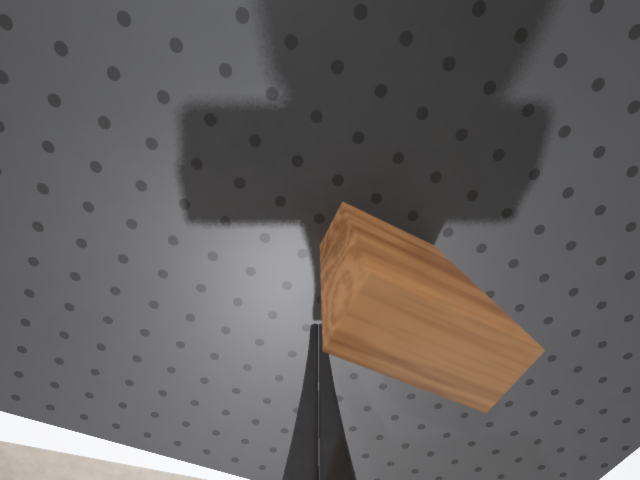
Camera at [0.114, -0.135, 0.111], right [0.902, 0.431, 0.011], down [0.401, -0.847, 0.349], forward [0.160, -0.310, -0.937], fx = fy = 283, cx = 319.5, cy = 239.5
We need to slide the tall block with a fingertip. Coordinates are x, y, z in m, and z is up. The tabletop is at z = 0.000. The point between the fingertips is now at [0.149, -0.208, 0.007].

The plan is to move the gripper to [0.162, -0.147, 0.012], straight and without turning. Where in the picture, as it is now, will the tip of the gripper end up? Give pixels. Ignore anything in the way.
[422, 225]

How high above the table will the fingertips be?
0.012 m

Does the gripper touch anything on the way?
Yes

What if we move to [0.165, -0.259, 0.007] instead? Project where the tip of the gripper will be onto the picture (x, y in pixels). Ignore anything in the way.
[303, 415]

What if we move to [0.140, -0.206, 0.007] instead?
[300, 318]
